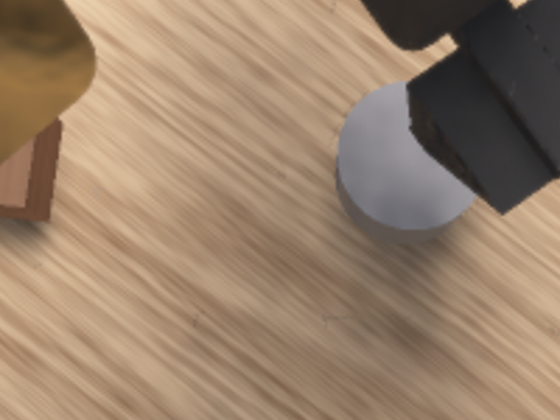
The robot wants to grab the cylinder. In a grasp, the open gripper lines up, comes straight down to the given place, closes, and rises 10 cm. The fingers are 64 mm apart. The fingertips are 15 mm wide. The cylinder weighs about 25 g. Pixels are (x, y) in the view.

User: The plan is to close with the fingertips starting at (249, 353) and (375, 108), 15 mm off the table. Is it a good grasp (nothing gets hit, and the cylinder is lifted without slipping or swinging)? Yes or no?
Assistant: No
